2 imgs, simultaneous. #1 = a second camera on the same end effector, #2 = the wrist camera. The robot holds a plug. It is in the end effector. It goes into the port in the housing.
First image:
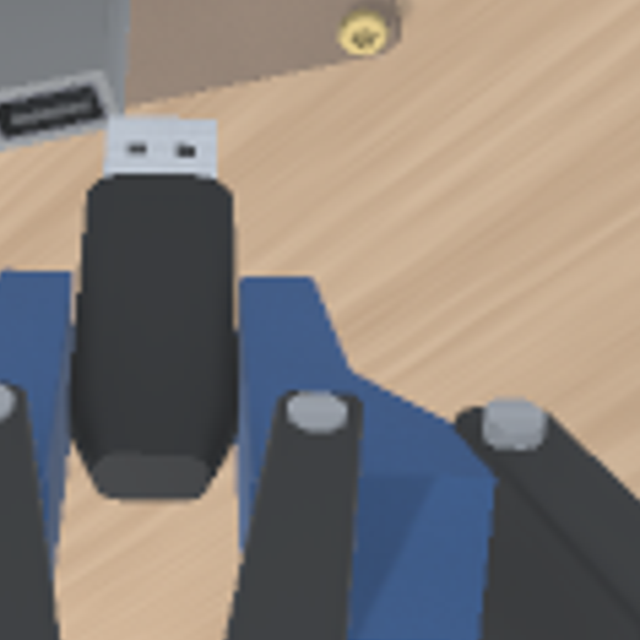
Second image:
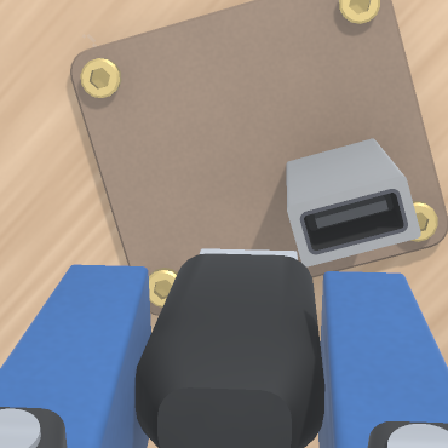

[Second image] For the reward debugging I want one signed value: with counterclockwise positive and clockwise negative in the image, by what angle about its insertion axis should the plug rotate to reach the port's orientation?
17°
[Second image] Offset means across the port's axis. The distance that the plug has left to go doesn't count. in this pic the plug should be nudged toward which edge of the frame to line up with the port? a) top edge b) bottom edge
a
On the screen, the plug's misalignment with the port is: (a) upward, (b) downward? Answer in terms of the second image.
(b) downward
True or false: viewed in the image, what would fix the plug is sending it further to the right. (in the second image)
True
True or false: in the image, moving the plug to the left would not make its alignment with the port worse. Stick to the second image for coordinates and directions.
False
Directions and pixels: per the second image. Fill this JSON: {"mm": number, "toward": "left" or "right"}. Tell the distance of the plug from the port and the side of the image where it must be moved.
{"mm": 13.5, "toward": "right"}
